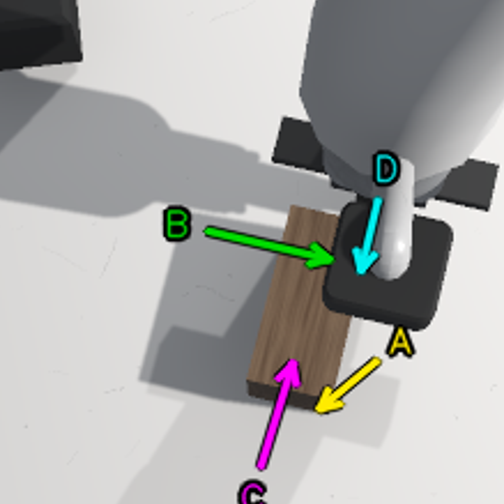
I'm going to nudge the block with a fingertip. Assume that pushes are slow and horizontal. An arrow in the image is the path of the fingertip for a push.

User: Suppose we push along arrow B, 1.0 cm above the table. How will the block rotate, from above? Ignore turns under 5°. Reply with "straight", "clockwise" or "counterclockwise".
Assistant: clockwise
